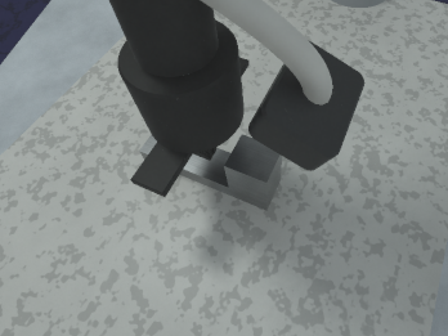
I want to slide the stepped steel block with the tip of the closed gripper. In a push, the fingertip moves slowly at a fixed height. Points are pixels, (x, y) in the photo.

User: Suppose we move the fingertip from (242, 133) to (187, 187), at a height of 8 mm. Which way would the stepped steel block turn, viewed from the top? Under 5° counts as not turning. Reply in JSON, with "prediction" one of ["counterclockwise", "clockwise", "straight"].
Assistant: {"prediction": "counterclockwise"}
